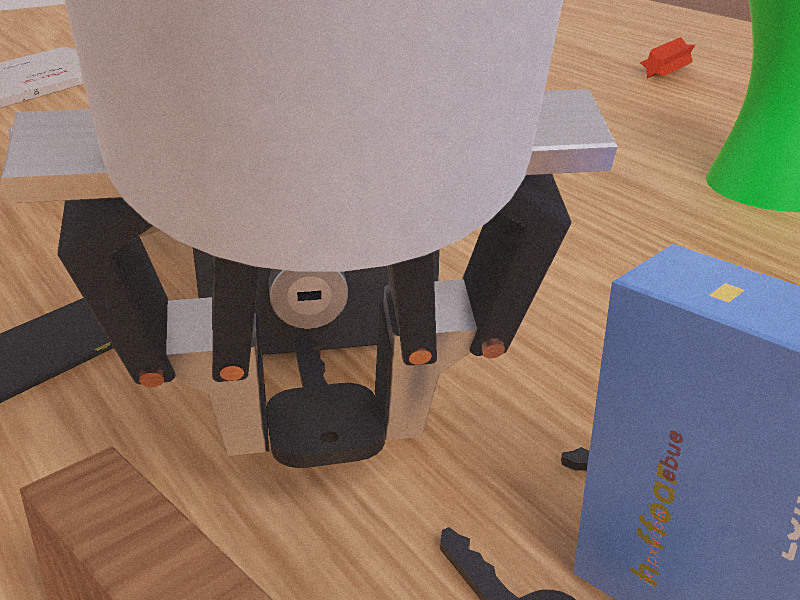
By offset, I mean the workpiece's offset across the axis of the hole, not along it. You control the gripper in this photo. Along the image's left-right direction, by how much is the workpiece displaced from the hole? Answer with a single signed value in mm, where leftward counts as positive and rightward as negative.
+2.9 mm
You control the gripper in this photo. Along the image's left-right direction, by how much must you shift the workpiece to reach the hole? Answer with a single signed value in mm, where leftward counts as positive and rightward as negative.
-2.9 mm
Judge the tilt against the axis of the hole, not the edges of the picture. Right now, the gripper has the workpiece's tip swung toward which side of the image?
Left
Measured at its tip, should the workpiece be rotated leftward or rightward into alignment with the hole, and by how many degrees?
Rightward, 2°
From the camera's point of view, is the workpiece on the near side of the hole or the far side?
The far side.
